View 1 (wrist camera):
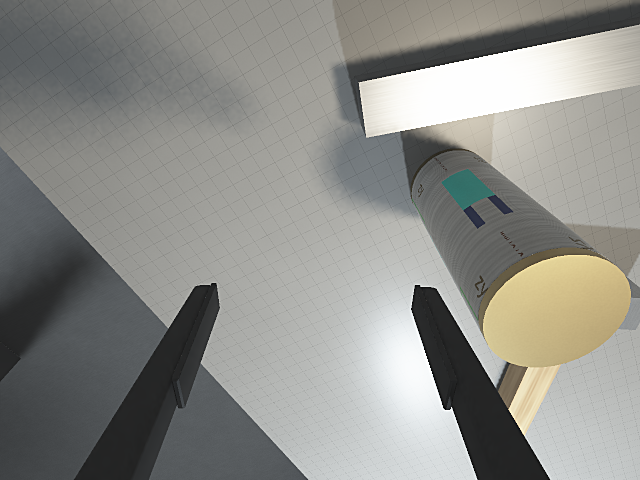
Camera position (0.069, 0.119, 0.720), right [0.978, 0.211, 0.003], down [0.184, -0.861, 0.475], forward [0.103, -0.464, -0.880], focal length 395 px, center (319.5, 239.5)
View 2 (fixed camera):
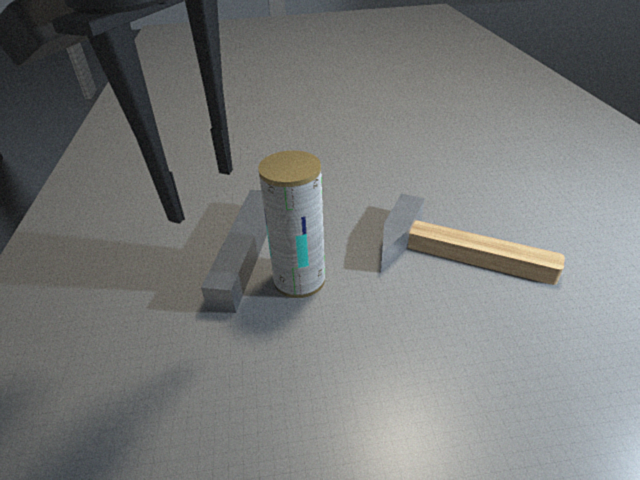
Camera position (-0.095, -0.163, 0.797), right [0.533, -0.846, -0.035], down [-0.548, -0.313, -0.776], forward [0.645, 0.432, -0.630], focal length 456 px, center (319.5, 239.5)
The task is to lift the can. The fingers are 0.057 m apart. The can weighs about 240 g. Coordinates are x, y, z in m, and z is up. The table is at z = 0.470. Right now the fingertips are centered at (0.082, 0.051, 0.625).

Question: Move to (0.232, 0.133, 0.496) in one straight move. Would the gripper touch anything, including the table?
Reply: Yes

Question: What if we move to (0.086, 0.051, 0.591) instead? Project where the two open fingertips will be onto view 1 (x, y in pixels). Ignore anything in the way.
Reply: (249, 241) and (403, 242)

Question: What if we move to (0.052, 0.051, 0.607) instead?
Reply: (138, 245) and (313, 247)
